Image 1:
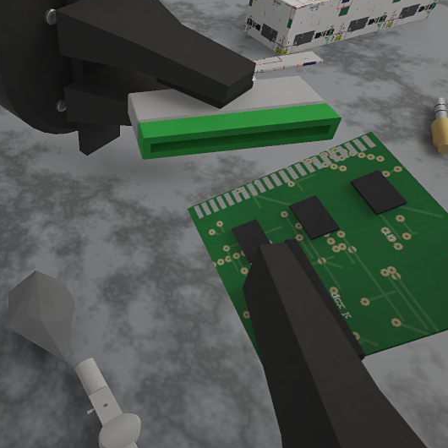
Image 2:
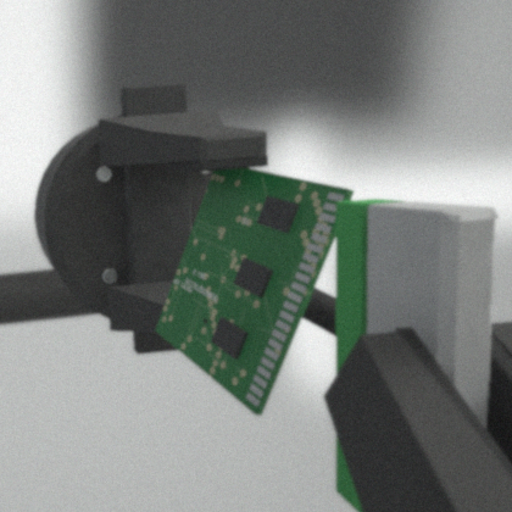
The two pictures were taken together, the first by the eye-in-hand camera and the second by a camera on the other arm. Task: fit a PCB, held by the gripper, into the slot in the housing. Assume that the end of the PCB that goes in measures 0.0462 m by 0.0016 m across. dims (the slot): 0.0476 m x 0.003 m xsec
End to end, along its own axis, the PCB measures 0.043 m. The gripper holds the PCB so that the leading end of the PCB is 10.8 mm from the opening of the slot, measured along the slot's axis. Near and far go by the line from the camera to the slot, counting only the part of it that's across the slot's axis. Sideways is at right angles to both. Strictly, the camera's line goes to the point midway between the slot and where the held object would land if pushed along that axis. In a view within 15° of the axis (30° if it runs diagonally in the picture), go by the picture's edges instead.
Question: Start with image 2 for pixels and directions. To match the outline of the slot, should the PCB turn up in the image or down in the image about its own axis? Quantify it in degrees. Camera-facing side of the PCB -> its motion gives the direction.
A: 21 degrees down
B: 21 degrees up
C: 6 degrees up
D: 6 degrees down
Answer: A
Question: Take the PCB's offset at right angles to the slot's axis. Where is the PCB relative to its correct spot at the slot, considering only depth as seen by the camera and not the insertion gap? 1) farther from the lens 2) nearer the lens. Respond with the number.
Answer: 2
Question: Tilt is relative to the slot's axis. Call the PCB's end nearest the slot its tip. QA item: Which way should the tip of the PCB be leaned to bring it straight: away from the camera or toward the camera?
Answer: The tip should be leaned 14° toward the camera.
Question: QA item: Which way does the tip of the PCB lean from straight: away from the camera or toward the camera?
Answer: The tip leans 14° away from the camera.
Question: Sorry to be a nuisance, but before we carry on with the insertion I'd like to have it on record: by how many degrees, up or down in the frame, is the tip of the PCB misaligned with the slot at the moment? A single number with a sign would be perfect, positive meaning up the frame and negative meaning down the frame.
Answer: -2°
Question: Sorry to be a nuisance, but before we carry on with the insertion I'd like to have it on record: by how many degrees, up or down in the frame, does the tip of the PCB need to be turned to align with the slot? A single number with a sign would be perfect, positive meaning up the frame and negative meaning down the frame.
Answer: +2°
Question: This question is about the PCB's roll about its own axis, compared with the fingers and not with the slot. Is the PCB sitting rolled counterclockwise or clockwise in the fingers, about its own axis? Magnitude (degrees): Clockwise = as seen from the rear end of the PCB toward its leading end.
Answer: 20 degrees counterclockwise
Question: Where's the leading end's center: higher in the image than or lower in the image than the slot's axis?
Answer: Higher
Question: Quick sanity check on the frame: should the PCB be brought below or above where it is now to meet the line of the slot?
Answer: Below
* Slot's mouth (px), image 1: (240, 138)
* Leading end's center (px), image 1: (275, 172)
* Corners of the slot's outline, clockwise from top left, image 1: (150, 143), (331, 124), (327, 134), (150, 152)
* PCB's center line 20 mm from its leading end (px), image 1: (322, 242)
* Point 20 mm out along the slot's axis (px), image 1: (273, 191)
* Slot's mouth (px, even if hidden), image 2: (356, 350)
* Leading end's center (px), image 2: (303, 307)
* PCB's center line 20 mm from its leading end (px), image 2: (240, 275)
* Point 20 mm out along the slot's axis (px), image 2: (296, 320)
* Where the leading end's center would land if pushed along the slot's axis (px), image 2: (337, 322)
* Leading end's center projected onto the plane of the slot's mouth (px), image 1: (257, 146)
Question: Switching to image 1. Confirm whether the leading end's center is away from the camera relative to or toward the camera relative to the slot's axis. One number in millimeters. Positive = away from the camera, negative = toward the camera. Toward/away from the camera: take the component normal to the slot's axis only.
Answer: +5.8
